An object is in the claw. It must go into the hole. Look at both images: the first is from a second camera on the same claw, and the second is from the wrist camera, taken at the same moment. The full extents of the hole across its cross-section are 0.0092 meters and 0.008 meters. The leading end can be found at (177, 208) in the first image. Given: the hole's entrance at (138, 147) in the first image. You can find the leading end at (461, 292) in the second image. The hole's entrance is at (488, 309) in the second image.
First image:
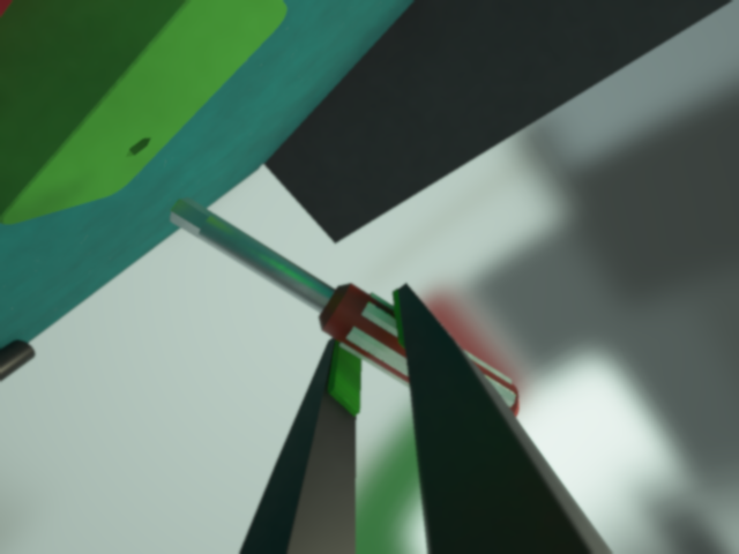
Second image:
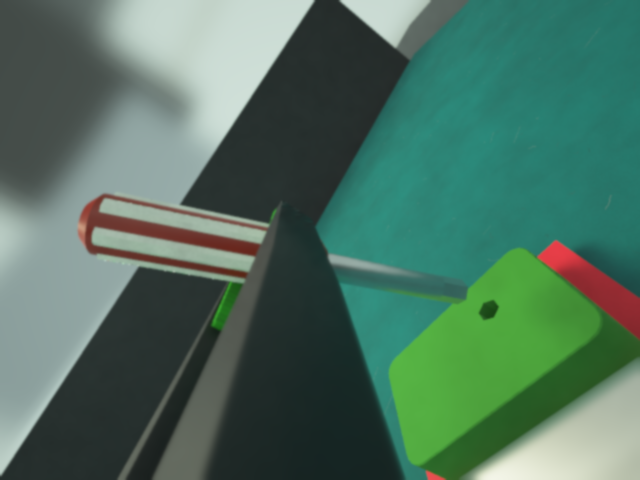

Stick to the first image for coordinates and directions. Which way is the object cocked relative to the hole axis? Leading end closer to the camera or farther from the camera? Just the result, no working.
farther
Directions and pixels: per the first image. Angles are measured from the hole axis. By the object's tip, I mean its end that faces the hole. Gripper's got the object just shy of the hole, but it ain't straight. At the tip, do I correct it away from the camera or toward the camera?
Toward
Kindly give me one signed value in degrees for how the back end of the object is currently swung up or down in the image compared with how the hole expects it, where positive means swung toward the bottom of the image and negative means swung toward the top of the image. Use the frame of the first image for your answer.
-13°
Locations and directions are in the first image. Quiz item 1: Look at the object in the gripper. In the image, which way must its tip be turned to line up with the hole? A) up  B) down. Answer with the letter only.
A
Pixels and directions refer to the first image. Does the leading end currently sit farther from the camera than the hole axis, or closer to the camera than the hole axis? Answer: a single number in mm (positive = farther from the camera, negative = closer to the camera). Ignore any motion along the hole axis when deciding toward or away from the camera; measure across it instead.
-5.2
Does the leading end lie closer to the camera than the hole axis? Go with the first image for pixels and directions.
yes
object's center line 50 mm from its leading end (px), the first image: (322, 297)
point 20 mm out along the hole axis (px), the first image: (191, 199)
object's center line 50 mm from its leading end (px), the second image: (328, 267)
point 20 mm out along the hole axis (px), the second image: (451, 285)
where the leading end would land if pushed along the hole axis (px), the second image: (500, 318)
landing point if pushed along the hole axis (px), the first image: (121, 153)
